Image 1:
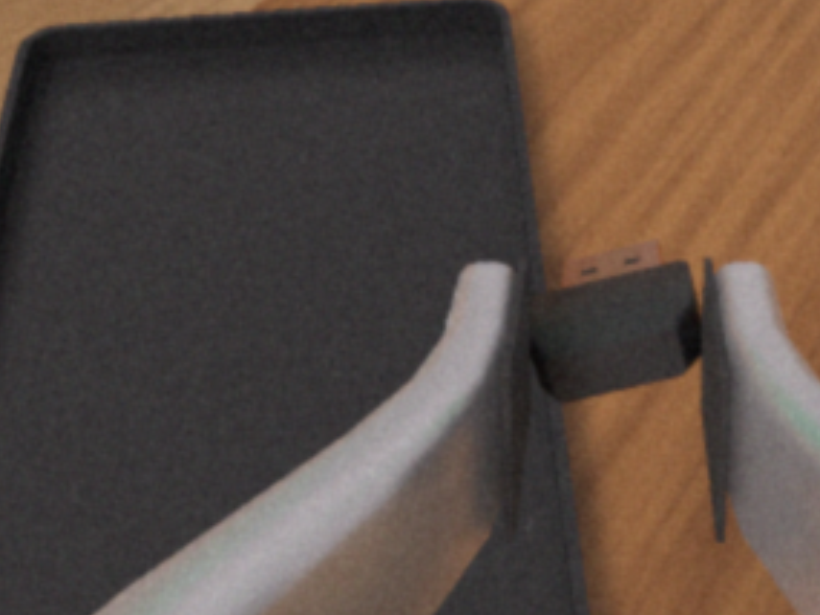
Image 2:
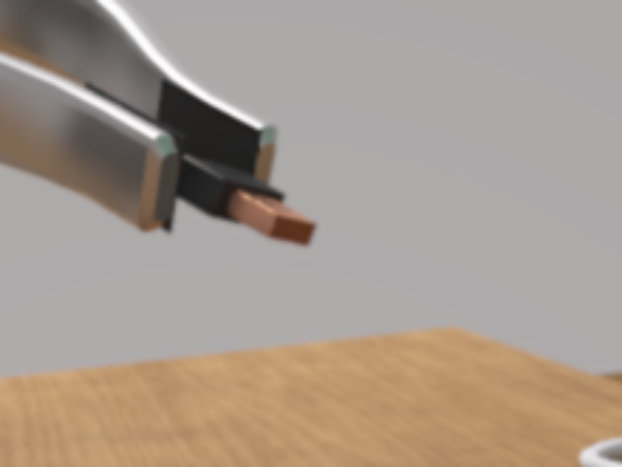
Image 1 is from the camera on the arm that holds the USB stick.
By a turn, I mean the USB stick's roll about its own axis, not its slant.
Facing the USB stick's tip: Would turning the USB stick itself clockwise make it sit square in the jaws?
No
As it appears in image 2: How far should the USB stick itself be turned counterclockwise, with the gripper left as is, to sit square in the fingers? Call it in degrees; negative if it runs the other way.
14
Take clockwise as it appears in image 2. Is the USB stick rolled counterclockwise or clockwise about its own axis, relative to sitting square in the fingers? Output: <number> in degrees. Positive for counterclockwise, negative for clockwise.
-14
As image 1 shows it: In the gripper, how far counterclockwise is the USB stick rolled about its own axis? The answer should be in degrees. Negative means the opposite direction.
14
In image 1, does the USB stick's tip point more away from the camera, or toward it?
Away
